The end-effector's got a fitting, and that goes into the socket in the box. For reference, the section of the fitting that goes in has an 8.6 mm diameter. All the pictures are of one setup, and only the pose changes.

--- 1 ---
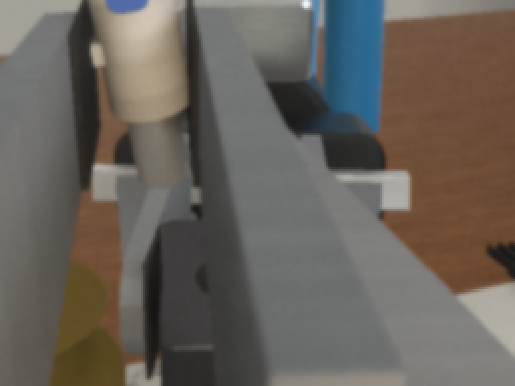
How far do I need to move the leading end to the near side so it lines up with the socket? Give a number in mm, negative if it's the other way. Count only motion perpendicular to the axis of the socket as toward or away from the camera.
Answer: -2.8
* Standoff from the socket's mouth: 23.7 mm

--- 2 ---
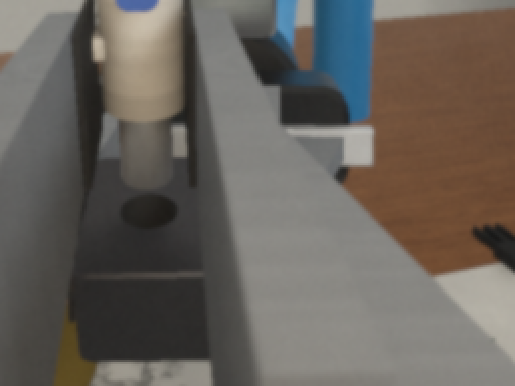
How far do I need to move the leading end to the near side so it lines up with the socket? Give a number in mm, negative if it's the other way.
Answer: 0.0
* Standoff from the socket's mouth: 6.9 mm

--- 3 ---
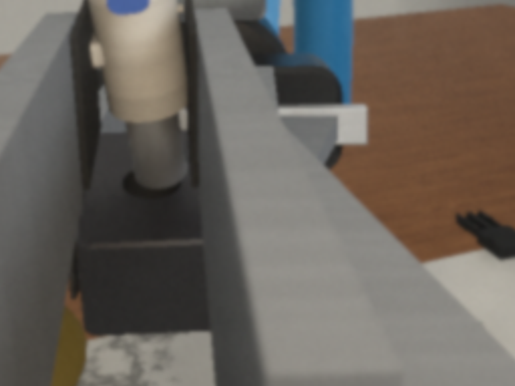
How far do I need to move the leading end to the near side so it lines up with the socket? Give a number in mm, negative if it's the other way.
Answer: 0.7
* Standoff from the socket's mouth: 0.9 mm

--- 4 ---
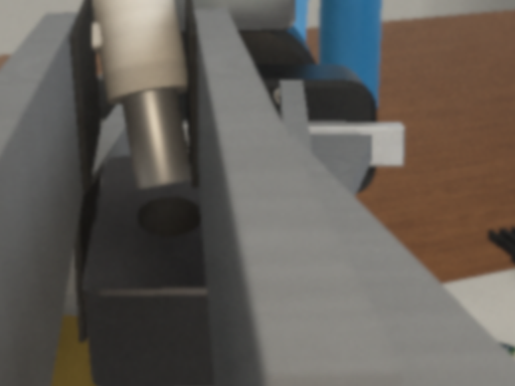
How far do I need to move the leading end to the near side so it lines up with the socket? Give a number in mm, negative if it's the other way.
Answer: 1.3
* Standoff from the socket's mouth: 4.6 mm

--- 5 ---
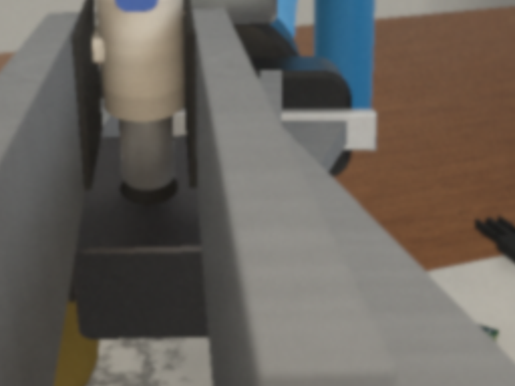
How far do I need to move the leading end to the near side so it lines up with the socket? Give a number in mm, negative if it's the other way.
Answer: 0.1
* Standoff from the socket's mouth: 2.1 mm

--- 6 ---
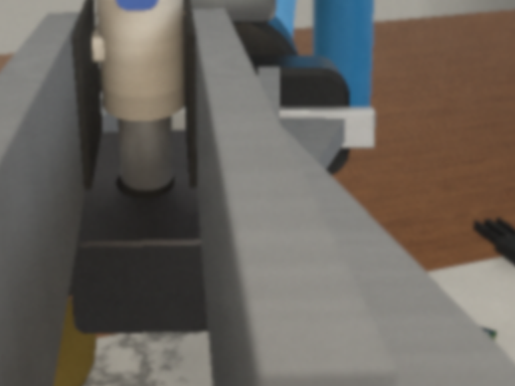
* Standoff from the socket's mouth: 0.9 mm
